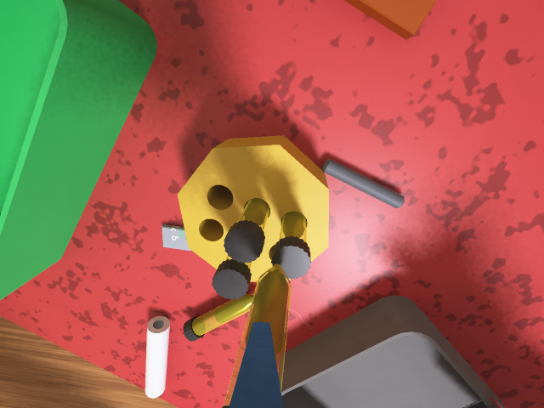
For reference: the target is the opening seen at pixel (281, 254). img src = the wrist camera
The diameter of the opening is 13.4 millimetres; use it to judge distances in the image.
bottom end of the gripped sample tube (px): (277, 267)
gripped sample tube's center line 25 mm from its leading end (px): (268, 315)
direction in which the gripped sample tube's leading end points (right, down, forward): [0.13, -0.39, 0.91]
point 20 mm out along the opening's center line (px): (278, 277)
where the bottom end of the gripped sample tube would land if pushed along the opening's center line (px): (283, 226)
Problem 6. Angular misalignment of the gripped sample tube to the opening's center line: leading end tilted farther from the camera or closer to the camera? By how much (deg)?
closer, 2°
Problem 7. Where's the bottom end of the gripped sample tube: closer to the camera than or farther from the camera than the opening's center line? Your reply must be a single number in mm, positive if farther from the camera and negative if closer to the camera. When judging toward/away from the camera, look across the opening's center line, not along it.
-16.7
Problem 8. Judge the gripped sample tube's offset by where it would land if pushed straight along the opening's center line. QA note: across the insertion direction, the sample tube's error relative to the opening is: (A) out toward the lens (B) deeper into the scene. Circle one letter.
A
